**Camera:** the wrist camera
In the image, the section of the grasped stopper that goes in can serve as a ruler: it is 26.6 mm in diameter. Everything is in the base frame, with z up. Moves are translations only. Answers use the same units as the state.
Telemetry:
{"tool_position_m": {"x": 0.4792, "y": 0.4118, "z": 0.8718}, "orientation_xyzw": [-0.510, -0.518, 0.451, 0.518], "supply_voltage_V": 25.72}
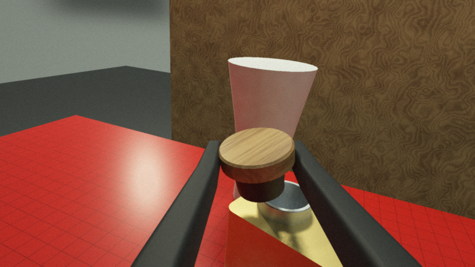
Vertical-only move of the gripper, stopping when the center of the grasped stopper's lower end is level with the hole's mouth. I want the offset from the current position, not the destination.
{"x": 0.0000, "y": 0.0000, "z": -0.0092}
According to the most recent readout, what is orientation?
[-0.510, -0.518, 0.451, 0.518]
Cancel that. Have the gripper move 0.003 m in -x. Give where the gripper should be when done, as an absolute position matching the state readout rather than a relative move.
{"x": 0.4762, "y": 0.4118, "z": 0.8718}
